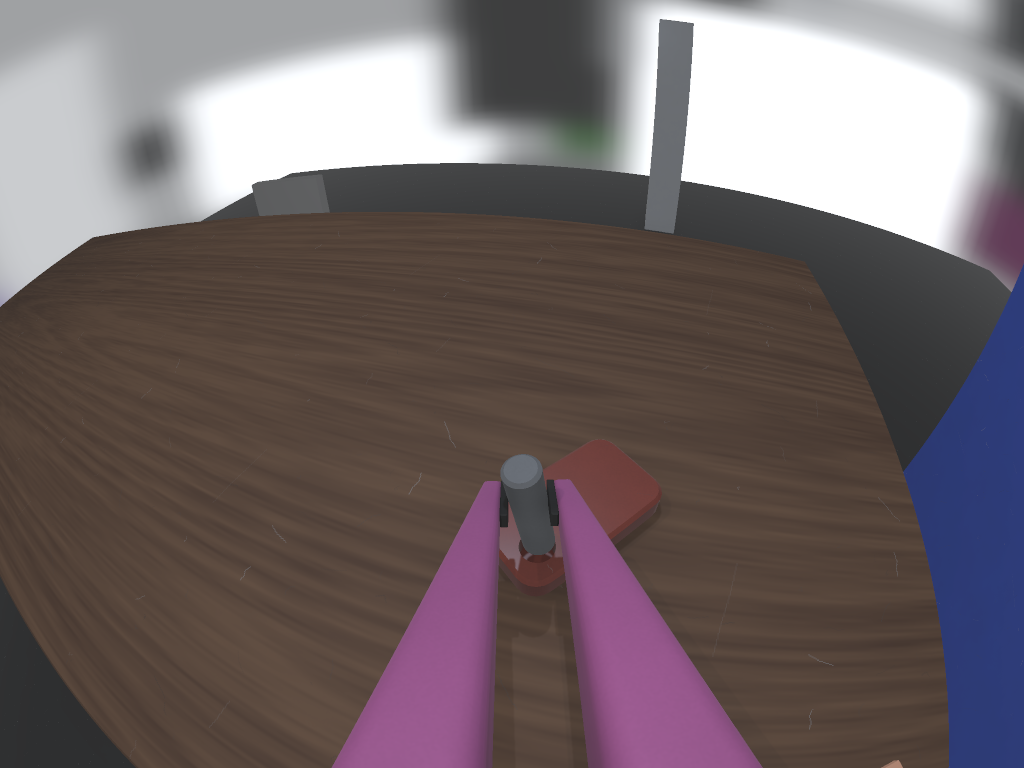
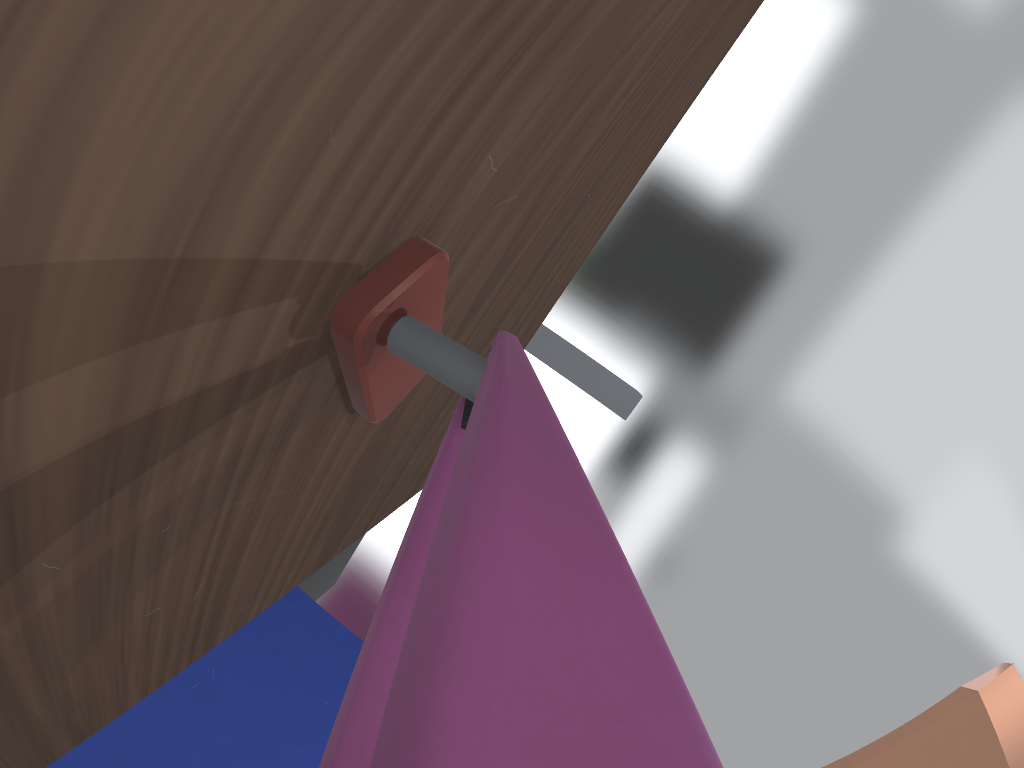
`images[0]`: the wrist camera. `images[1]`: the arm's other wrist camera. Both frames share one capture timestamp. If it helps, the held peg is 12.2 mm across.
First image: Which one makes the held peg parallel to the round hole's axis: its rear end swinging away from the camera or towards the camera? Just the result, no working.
away

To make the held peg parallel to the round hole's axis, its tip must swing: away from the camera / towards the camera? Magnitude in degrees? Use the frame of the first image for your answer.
towards, 4 deg

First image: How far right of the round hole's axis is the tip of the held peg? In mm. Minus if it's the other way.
0.6

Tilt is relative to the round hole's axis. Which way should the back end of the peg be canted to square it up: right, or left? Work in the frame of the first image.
It should be canted right.

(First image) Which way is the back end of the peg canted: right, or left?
It's canted left.

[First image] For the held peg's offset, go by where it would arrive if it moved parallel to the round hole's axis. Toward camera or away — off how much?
1.0 mm away from the camera.
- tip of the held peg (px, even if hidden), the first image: x=539, y=541
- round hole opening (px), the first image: x=537, y=546
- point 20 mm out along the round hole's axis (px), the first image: x=538, y=519
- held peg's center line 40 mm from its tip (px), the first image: x=524, y=485
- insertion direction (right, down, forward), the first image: [0.03, 0.75, 0.66]
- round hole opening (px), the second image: x=391, y=327
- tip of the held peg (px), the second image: x=397, y=332
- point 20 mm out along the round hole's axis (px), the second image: x=443, y=365
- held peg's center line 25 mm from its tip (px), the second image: x=464, y=372
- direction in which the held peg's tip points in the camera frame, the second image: [-0.84, -0.49, 0.22]
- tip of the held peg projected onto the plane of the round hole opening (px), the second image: x=392, y=328
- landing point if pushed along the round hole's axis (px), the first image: x=539, y=544

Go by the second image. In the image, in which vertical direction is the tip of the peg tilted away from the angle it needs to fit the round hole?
Down

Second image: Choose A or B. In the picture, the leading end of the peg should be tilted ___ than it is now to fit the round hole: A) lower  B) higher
B

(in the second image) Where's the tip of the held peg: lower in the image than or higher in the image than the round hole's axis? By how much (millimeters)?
lower, 0.1 mm
